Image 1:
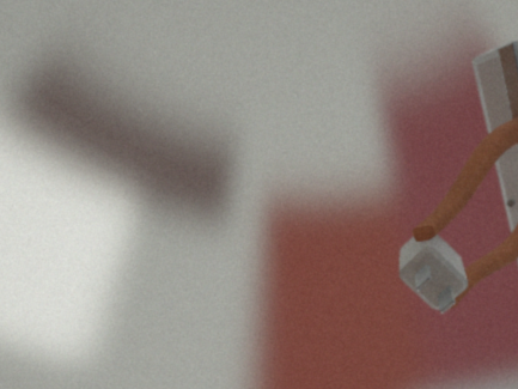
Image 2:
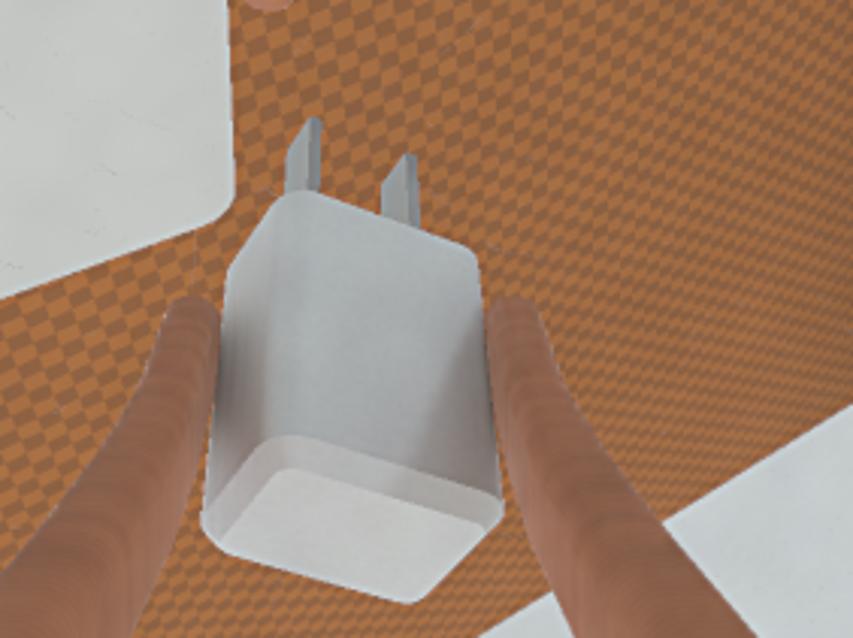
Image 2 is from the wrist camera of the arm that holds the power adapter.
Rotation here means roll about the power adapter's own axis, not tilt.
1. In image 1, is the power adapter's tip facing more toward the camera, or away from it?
Toward

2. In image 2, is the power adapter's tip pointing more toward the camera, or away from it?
Away

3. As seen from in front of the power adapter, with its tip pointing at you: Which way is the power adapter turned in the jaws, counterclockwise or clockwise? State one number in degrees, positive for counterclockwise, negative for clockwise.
27

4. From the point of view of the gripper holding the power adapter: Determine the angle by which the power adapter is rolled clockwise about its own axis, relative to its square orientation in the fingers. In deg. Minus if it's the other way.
27
